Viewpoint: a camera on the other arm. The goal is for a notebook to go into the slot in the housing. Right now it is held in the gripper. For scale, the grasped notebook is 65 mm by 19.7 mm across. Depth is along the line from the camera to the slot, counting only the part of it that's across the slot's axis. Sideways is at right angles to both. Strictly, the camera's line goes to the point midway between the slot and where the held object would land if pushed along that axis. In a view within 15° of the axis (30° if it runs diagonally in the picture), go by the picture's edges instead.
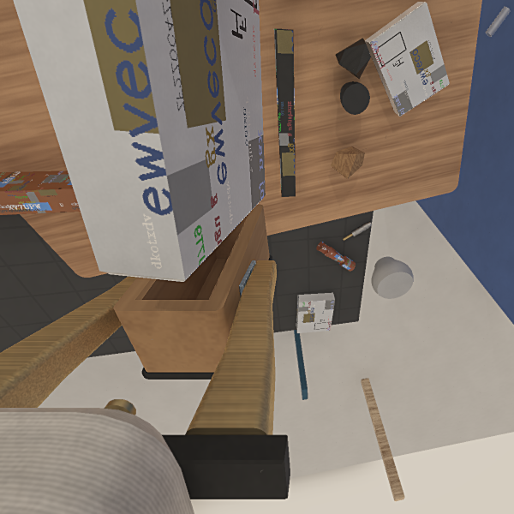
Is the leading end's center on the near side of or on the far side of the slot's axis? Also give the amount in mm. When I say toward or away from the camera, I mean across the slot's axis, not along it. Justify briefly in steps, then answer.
Leading end at [206, 226], slot at [206, 244]
Gap along the axis ≈ 24.2 mm
Pushed straight in, it lands at [221, 286]
Its miss has a component of 43.6 px to the near side
Scale that way ≈ 1.38 px/mm
Offset = 43.6 / 1.38 = 31.6 mm
Final answer: Near side, 31.6 mm
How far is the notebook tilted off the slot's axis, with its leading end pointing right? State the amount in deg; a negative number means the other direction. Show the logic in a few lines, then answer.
Leading end at [206, 226]
50 mm back along its center line: [181, 33]
If it were straight, that would be at [158, 30]
The difference has a component of 23.3 px right
At about 4.64 px/mm, that's 23.3 / 4.64 = 5.0 mm
Its rear end leans asin(5.0 / 50) = 6° that way, so its leading end points left
Final answer: -6
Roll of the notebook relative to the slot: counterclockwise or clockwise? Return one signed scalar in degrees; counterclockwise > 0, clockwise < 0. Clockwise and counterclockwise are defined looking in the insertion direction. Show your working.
Across its leading end, its midline runs from [179, 223] to [234, 228]
Matched to the slot, that would run from [177, 224] to [235, 227]
So it's rolled about 6° clockwise
Final answer: -6
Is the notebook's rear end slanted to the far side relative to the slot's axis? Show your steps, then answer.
If it were straight, the notebook would be seen about 63° from end-on
It's seen about 68° from end-on
Its rear end leans 68 - 63 = 5° to the far side, so its leading end points to the near side
Final answer: Yes
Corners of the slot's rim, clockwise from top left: [204, 209], [249, 209], [207, 297], [140, 297]
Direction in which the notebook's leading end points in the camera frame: [-0.06, 0.88, 0.46]
